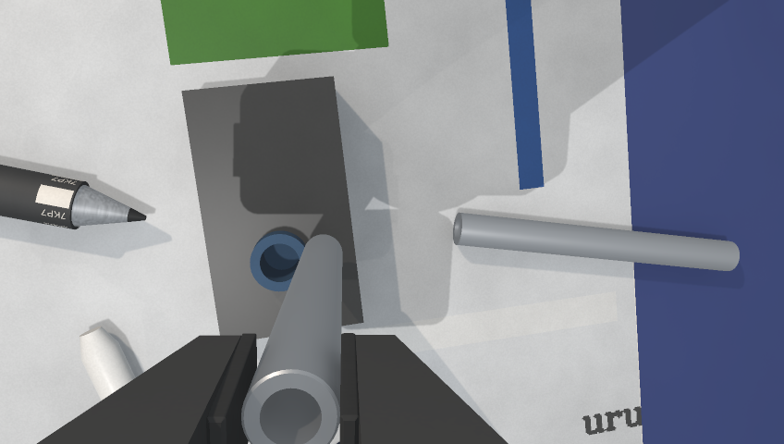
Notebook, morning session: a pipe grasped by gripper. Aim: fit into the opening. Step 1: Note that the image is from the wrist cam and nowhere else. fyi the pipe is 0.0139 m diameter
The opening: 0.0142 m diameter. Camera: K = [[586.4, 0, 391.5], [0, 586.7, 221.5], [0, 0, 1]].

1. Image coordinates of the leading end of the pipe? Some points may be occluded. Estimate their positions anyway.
[323, 253]

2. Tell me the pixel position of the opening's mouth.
[279, 263]

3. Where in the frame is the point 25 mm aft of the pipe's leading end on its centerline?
[320, 267]

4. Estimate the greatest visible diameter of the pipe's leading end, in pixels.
39

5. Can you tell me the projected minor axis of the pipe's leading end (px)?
38

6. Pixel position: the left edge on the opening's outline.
[259, 263]

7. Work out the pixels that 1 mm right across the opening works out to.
2.8

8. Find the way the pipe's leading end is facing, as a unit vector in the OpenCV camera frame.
[-0.08, -0.13, 0.99]

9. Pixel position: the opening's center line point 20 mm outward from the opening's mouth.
[277, 274]

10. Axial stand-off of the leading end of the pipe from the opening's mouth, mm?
Hard to tell when looking along the axis: roughly 0 to 22 mm. A look from the side would settle it.

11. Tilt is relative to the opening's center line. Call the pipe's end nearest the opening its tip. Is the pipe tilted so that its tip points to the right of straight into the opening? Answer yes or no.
yes

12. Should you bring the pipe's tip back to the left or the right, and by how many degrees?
The left, 4°

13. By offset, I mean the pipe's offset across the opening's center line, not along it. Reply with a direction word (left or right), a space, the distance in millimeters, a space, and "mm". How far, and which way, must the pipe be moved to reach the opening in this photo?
left 15.5 mm

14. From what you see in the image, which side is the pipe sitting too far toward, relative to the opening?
The right

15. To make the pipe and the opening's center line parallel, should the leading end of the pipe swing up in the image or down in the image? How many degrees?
0°

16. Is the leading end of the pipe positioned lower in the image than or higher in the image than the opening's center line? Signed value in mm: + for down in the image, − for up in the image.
-3.7
